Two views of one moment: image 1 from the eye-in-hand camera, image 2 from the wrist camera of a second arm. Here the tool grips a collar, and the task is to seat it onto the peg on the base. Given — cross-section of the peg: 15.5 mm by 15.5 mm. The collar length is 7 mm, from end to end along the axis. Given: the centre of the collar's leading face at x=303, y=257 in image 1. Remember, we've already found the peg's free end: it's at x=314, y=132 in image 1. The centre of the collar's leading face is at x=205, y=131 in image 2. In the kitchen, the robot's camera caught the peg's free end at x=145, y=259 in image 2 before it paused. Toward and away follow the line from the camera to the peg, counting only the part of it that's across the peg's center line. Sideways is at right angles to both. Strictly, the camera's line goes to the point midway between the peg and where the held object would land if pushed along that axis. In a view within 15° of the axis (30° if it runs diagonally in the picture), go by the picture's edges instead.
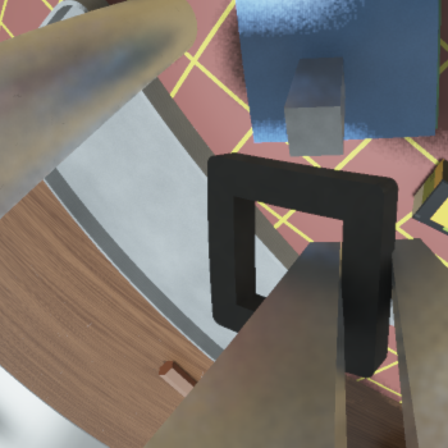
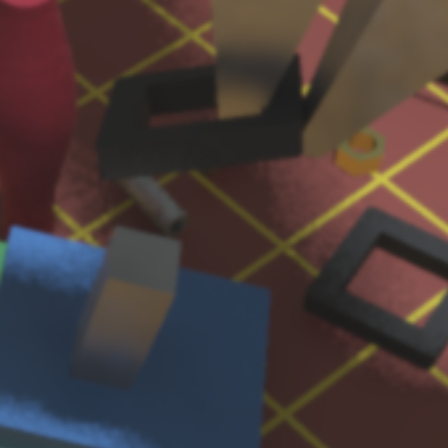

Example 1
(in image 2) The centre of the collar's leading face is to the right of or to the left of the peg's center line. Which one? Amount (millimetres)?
1.2 mm right
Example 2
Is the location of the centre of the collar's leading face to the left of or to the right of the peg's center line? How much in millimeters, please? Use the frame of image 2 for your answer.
1.2 mm right
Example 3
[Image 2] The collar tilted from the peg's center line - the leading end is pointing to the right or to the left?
right
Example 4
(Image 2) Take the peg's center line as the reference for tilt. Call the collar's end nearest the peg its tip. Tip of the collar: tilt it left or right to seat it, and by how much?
Left by 29°
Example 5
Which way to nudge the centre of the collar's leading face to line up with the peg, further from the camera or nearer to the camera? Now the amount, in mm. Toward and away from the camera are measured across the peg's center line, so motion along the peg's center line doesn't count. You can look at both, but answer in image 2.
3.1 mm further
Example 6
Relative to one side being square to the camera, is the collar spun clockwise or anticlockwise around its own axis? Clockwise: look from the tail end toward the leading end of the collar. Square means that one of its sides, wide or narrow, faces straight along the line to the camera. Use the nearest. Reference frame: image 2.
clockwise
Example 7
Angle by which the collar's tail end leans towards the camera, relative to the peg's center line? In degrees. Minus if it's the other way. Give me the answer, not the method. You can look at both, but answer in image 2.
-19
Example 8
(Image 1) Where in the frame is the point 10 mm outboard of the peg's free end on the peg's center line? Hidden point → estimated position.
x=311, y=150
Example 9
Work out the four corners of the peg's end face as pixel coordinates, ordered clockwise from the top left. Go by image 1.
x=283, y=108, x=340, y=106, x=343, y=155, x=289, y=156
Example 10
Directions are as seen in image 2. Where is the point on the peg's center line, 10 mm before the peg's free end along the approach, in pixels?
x=156, y=232
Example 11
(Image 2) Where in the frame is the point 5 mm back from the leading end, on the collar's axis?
x=202, y=107
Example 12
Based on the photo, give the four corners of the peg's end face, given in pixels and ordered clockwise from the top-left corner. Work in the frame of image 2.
x=115, y=225, x=181, y=241, x=175, y=294, x=107, y=278
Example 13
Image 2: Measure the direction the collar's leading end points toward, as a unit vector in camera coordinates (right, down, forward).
[0.20, 0.85, 0.48]
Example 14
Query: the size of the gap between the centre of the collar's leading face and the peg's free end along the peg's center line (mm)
46.3
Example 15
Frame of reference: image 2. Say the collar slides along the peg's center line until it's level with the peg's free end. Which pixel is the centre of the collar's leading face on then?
x=145, y=271
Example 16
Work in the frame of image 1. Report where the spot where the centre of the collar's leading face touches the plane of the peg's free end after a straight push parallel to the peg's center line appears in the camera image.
x=317, y=142
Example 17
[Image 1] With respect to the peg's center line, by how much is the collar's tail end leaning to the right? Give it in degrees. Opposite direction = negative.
-29
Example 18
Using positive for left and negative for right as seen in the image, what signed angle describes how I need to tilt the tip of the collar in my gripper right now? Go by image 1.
29°
